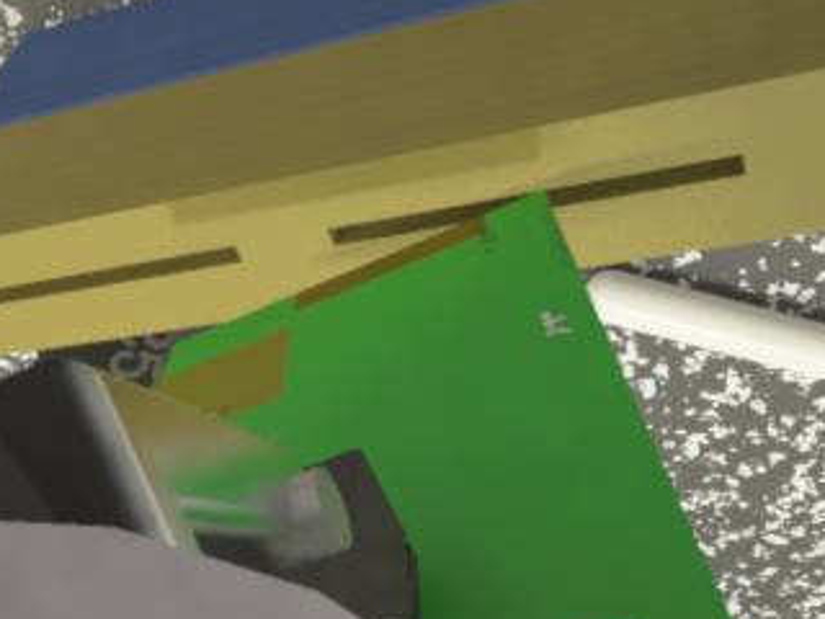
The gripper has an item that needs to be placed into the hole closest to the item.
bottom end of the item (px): (352, 272)
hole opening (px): (522, 203)
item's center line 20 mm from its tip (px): (350, 339)
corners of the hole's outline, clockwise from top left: (326, 229), (742, 154), (745, 174), (334, 246)
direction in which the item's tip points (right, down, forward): [0.06, -0.43, 0.90]
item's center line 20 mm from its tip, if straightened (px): (325, 382)
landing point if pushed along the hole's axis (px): (367, 212)
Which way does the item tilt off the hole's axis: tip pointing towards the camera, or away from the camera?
away
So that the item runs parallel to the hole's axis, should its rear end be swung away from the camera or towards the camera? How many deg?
19.7 deg away
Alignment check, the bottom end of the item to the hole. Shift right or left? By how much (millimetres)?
20.8 mm right
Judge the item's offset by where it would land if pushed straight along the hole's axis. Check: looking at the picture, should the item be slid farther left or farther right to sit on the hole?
Farther right
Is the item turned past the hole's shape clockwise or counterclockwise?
counterclockwise
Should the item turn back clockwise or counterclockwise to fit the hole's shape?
clockwise
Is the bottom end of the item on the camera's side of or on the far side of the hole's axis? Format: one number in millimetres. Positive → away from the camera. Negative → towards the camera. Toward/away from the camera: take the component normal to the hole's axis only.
5.8
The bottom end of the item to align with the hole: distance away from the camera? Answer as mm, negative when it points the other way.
-5.8
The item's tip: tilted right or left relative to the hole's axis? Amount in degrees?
6.7 deg left
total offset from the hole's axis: 21.6 mm
